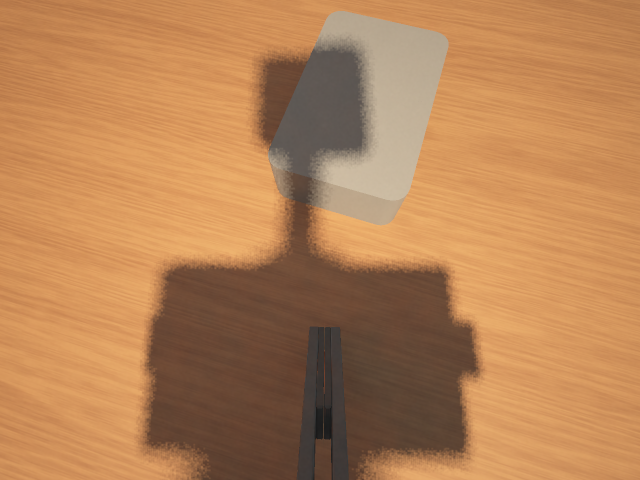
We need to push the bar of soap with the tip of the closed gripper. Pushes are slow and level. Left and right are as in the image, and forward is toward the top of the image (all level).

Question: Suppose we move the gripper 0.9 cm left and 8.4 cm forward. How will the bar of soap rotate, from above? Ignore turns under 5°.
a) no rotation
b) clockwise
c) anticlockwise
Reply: b
